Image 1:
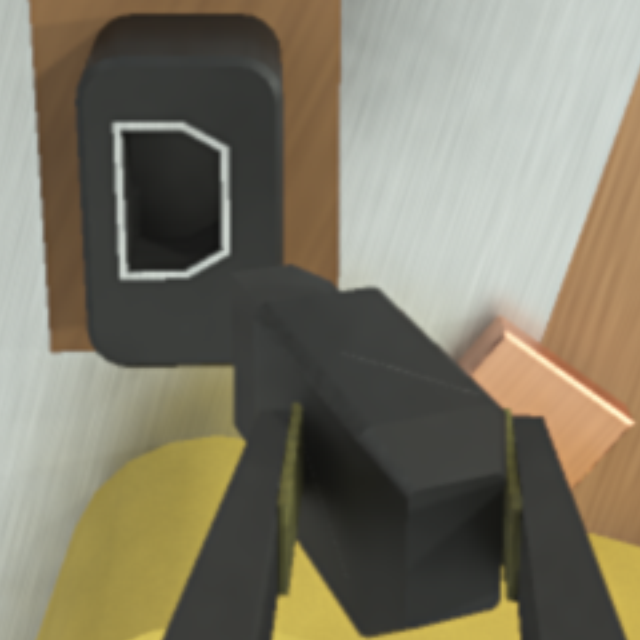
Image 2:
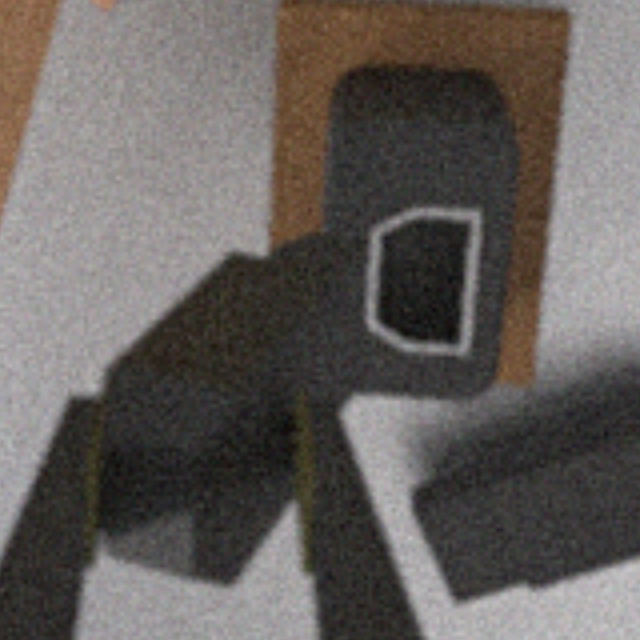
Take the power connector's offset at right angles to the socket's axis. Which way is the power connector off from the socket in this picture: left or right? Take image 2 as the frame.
left
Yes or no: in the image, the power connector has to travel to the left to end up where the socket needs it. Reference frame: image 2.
No
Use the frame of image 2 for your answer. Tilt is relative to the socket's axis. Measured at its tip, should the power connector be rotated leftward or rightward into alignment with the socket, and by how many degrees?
Leftward, 18°
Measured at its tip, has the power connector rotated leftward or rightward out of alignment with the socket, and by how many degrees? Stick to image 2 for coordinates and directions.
Rightward, 18°
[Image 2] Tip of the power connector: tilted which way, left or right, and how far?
18° to the right
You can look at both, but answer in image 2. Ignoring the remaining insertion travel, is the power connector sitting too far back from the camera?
No.
